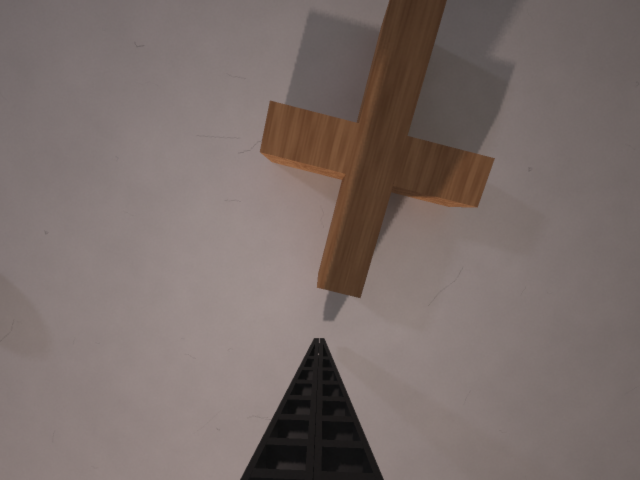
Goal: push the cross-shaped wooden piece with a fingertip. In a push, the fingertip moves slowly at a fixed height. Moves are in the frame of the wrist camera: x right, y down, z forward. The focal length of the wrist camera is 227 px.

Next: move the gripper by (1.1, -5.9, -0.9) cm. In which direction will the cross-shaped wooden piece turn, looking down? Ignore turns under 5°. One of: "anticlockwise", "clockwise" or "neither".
neither

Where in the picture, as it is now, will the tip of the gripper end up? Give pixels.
(338, 249)

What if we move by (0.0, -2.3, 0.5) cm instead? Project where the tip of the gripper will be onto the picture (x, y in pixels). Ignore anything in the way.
(319, 304)

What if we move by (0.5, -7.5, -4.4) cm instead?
(330, 216)

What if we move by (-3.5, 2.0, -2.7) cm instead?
(248, 409)

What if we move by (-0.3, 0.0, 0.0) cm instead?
(314, 344)

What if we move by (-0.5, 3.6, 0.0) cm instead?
(310, 402)
